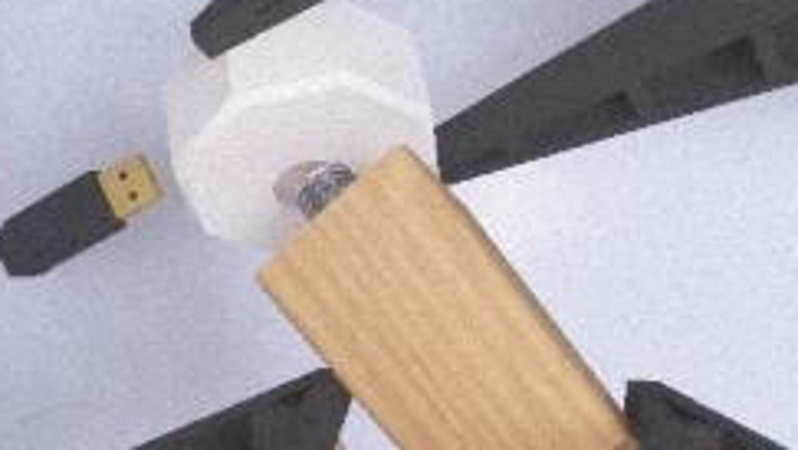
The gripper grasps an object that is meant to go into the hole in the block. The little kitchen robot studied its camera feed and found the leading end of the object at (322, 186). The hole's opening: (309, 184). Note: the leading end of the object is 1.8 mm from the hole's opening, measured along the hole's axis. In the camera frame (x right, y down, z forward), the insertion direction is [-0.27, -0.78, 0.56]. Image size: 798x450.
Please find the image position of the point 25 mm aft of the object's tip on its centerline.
(416, 303)
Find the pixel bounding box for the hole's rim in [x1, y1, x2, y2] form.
[273, 160, 344, 208]
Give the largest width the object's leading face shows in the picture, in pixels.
64
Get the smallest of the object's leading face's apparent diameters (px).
36
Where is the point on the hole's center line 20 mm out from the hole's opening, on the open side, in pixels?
(331, 293)
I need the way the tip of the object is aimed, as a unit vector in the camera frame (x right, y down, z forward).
[-0.60, -0.67, 0.44]
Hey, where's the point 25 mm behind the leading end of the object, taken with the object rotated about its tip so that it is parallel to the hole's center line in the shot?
(353, 326)
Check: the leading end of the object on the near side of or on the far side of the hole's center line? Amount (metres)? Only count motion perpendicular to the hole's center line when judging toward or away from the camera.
0.0013 m to the near side
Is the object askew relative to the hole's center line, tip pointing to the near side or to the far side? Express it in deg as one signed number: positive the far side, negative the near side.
-1
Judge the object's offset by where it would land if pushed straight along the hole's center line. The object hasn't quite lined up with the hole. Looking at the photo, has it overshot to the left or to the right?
It has overshot to the right.
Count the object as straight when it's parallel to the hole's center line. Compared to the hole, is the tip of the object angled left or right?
Left.
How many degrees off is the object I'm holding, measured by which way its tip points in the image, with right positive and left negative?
-22°
